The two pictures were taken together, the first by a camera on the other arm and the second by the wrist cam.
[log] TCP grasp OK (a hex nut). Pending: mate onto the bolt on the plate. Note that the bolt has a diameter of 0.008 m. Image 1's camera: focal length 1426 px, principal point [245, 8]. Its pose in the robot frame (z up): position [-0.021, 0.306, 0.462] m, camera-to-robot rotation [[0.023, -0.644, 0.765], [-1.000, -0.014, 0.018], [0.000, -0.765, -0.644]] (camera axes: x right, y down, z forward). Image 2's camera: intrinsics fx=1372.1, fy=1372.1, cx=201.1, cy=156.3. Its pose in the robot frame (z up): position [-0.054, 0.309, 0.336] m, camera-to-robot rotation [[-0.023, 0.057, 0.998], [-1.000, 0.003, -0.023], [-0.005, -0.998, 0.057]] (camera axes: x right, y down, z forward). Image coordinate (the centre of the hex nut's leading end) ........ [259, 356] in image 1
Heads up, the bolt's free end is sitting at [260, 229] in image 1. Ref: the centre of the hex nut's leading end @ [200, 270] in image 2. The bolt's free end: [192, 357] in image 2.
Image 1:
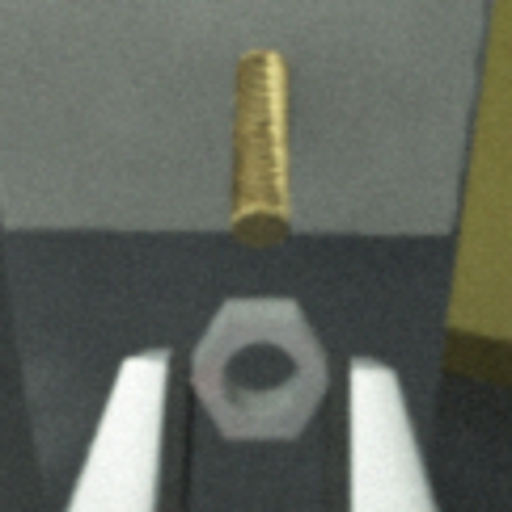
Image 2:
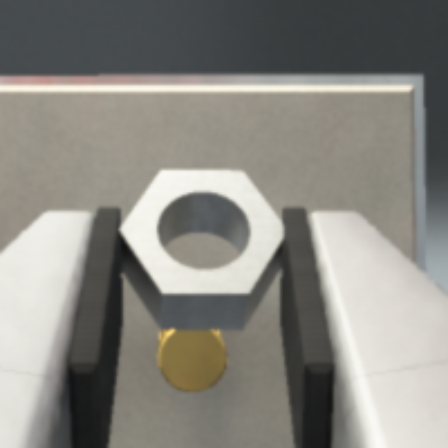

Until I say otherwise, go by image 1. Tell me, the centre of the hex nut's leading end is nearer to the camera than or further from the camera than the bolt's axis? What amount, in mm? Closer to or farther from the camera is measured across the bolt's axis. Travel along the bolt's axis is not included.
nearer, 10.4 mm

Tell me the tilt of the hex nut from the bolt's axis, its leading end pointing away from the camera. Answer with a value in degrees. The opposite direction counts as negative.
+33

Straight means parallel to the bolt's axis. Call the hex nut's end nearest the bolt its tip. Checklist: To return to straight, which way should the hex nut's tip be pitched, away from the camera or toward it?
The tip should be pitched 33° toward the camera.

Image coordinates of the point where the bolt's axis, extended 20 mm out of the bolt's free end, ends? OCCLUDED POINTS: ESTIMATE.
[257, 358]

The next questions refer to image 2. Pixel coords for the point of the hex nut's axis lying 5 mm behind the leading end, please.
[202, 240]

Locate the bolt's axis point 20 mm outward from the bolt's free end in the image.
[195, 376]

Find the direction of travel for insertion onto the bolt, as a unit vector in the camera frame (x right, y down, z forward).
[-0.02, 0.06, 1.00]

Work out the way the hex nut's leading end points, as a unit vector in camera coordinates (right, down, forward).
[-0.05, 0.59, 0.81]

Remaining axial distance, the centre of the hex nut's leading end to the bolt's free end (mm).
27.3 mm

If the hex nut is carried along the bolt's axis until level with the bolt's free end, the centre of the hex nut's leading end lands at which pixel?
[195, 264]

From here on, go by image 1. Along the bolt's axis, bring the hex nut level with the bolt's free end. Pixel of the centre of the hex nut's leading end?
[263, 173]

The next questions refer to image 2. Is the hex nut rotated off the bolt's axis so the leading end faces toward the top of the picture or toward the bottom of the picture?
down
